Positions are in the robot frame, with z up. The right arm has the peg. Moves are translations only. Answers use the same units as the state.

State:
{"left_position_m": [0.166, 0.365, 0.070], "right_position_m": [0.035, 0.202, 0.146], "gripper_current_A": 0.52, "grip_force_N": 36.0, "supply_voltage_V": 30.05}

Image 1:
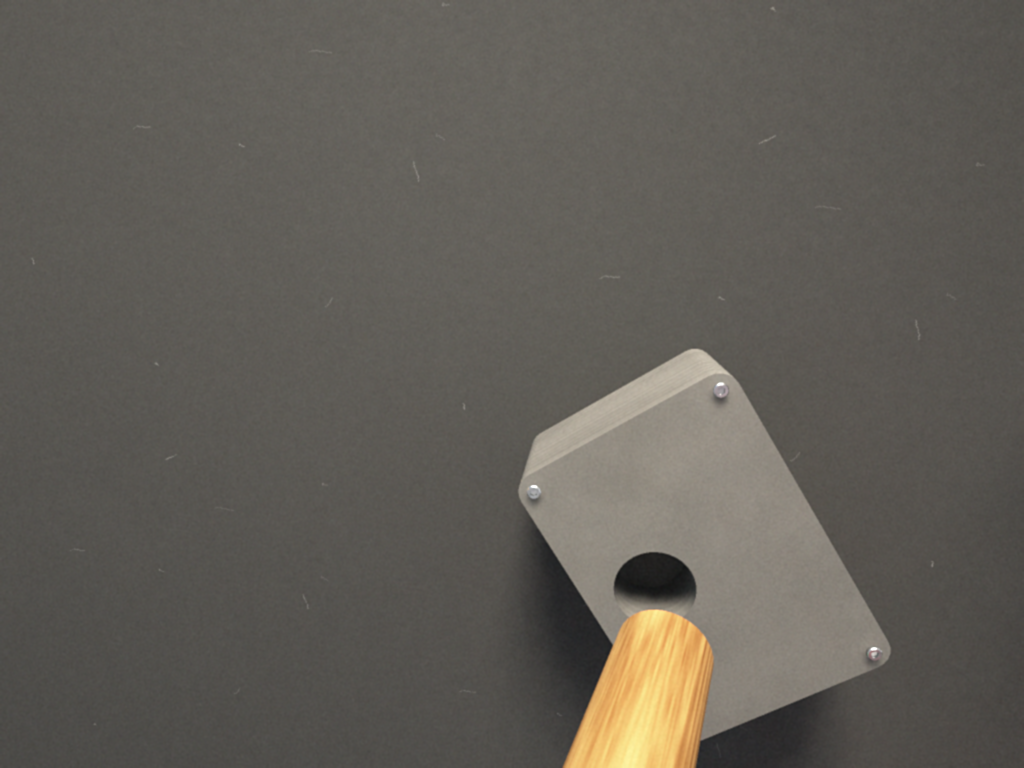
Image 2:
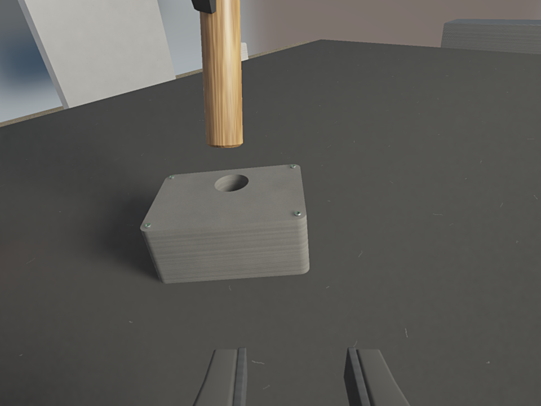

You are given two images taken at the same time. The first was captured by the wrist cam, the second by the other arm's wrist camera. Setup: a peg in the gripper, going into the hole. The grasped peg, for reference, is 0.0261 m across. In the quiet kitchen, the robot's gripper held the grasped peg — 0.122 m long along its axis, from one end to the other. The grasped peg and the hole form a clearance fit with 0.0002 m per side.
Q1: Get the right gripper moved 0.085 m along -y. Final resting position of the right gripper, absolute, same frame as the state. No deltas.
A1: [0.035, 0.117, 0.146]
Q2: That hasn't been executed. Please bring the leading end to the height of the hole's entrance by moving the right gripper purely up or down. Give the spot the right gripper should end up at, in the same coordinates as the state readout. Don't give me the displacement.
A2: [0.035, 0.202, 0.115]
